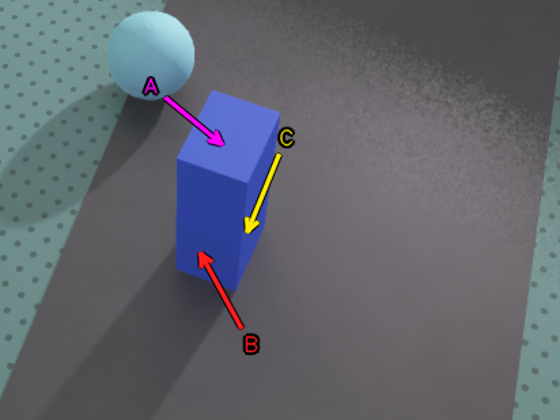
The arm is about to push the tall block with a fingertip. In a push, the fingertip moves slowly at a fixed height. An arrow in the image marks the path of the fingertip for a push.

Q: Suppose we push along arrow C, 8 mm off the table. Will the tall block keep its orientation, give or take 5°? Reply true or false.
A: false
